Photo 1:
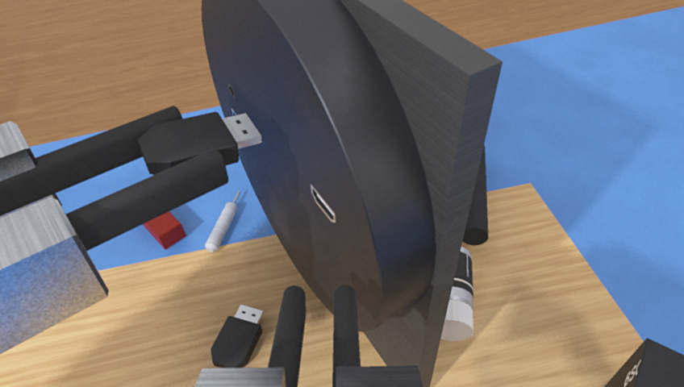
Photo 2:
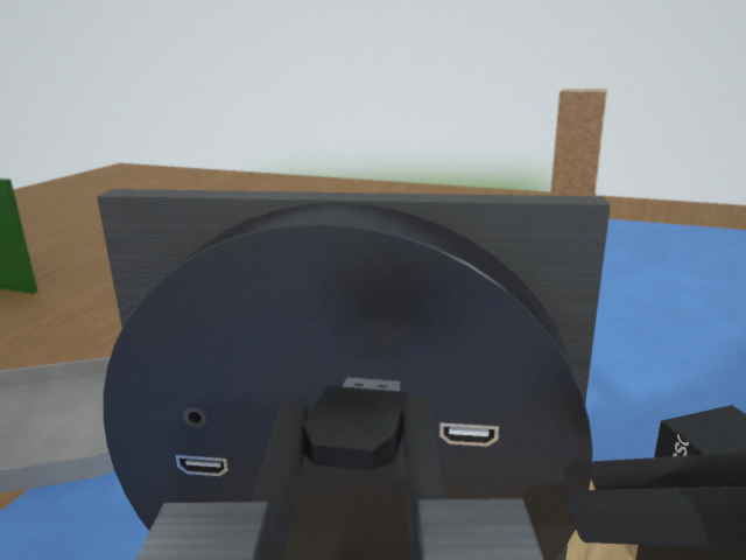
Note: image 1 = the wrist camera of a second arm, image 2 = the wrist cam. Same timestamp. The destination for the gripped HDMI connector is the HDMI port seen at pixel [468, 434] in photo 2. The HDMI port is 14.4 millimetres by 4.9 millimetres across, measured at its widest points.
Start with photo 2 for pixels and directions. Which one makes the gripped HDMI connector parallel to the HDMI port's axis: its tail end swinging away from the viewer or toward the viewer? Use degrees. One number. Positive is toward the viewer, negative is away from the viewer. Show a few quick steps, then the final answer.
If it were straight, the gripped HDMI connector would be seen about 33° from end-on
It's seen about 26° from end-on
Its tail end leans 33 - 26 = 7° toward the viewer, so its tip points away from the viewer
Answer: -7

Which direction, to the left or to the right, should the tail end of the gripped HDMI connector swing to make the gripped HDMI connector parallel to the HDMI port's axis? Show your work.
Tip at [373, 387]
30 mm back along its center line: [347, 443]
If it were straight, that would be at [354, 460]
The difference has a component of 7.5 px to the left
At about 4.61 px/mm, that's 7.5 / 4.61 = 1.6 mm
Its tail end leans asin(1.6 / 30) = 3° that way, so its tip points to the right
Answer: right

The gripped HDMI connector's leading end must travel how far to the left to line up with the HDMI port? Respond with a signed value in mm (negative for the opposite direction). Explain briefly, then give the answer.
Tip at [373, 387], HDMI port at [468, 434]
Gap along the axis ≈ 10.3 mm
Pushed straight in, it lands at [378, 367]
Its miss has a component of 97.1 px to the left
Scale that way ≈ 3.57 px/mm
Offset = 97.1 / 3.57 = 27.2 mm
Answer: -27.2

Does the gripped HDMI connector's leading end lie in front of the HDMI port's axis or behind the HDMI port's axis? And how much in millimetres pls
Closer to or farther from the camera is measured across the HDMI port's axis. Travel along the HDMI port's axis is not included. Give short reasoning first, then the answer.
Photo 2: tip at [373, 387], HDMI port at [468, 434]
Photo 1: tip at [254, 129], HDMI port at [323, 205]
Let g be the gap along the axis, d the offset away from photo 2's camera, and s the offset to the right in photo 2
s ≈ -27.2 mm
In photo 2 it looks -11.5 mm out along the axis: 0.58 g + 0.81 d + 0.11 s = -11.5
In photo 1 it looks 10.0 mm out along the axis: 0.96 g + 0.24 d - 0.16 s = 10.0
Solving: g = 10.4 mm, d = -17.9 mm
Answer: 17.9 mm in front

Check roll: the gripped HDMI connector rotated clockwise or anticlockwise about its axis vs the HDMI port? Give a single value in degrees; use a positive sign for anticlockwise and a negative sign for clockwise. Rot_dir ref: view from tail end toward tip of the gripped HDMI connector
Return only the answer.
0
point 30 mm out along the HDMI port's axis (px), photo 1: [241, 243]
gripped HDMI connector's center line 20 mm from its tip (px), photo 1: [194, 144]
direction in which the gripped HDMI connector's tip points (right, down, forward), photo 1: [0.87, -0.28, 0.40]
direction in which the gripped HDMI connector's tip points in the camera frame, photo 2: [0.17, -0.24, 0.96]
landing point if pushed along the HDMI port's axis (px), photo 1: [281, 118]

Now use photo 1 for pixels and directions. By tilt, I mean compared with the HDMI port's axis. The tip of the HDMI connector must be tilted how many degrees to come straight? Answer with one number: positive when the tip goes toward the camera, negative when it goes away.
+3°

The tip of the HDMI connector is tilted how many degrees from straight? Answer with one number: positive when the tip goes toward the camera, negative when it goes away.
-3°
